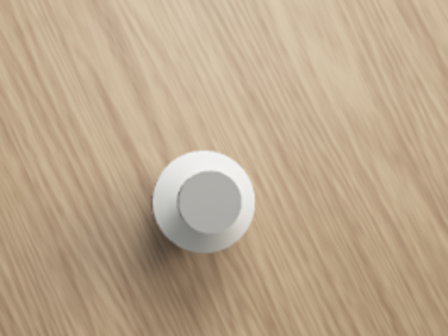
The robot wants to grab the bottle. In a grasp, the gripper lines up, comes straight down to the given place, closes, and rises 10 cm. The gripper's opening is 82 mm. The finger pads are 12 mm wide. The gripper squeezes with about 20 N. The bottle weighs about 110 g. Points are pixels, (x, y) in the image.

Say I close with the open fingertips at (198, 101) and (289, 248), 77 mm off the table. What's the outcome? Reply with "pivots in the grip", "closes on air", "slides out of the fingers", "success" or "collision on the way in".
slides out of the fingers
